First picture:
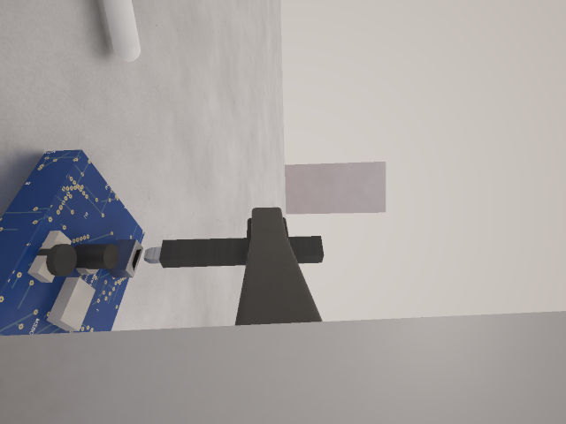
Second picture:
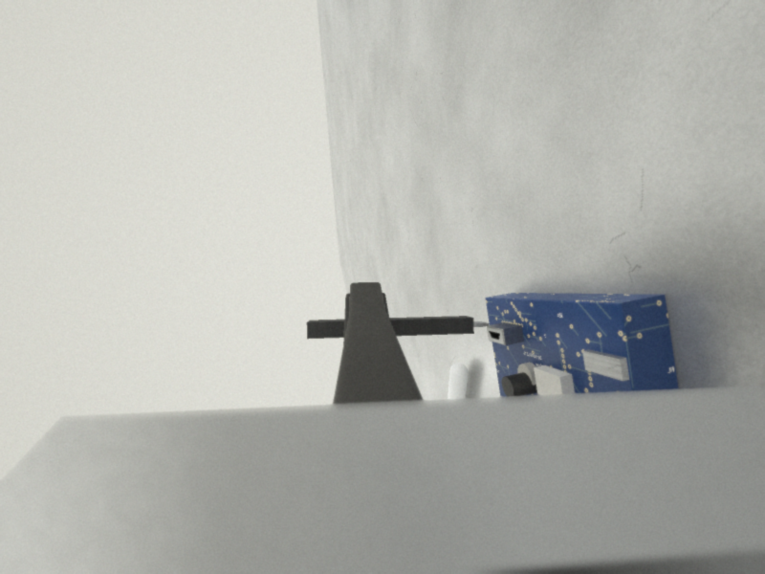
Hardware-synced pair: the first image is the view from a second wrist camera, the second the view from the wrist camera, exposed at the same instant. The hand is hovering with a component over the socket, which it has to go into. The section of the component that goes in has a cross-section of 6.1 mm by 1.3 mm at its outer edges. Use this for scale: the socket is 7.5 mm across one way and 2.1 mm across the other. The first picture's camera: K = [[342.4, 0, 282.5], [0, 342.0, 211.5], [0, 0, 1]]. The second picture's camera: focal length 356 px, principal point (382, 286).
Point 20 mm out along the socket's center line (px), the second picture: (435, 347)
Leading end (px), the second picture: (487, 323)
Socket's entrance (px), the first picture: (136, 258)
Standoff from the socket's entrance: 0 mm
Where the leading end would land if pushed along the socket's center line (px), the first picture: (143, 254)

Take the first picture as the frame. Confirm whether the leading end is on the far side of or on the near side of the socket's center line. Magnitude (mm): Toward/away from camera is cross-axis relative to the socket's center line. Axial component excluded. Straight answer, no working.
5 mm to the far side

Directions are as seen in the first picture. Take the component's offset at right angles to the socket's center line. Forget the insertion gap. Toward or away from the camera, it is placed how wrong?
Too far away from the camera

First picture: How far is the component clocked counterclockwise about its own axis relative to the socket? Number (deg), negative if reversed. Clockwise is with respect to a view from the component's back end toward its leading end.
0
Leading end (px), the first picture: (144, 254)
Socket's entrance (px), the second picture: (494, 335)
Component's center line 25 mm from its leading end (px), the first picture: (223, 252)
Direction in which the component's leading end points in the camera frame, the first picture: [-1.00, 0.02, -0.07]
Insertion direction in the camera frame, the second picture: [0.97, -0.16, 0.18]
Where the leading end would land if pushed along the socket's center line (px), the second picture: (488, 323)

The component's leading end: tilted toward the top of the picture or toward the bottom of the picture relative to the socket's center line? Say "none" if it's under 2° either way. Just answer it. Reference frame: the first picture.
none
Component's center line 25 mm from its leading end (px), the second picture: (411, 326)

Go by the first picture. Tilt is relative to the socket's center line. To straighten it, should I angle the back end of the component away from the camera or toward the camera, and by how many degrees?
Toward the camera, 10 degrees

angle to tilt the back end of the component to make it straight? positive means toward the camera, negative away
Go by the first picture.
+10°
